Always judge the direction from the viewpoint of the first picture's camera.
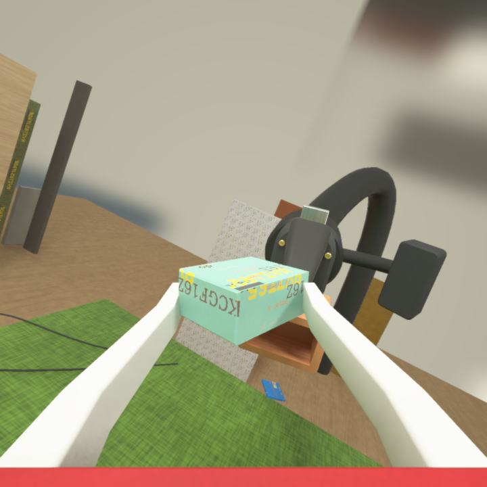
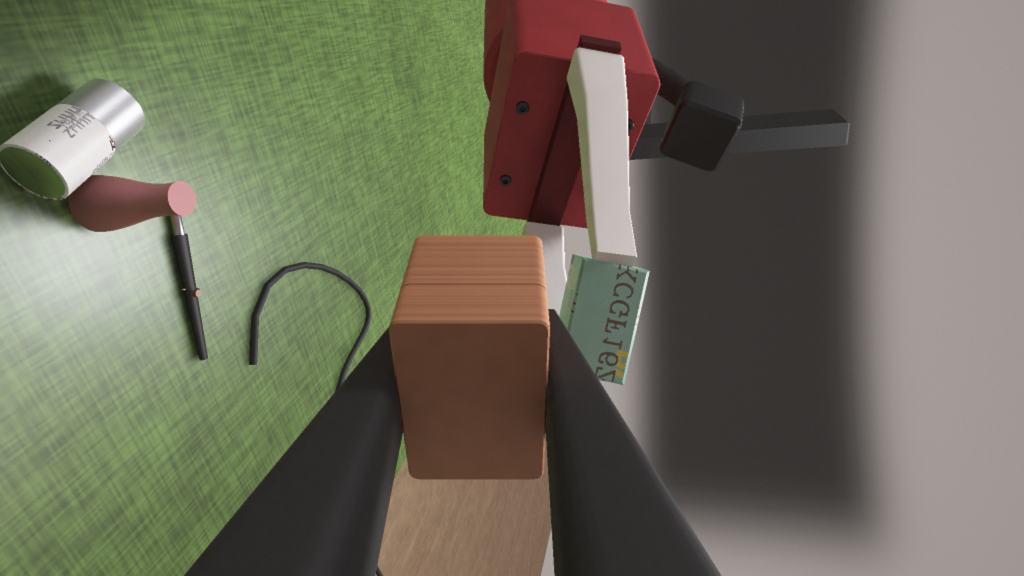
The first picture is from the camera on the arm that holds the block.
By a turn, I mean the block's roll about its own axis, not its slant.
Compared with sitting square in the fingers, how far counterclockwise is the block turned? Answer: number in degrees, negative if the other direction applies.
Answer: -6
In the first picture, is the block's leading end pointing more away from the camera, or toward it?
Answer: away
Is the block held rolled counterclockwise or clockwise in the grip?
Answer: clockwise
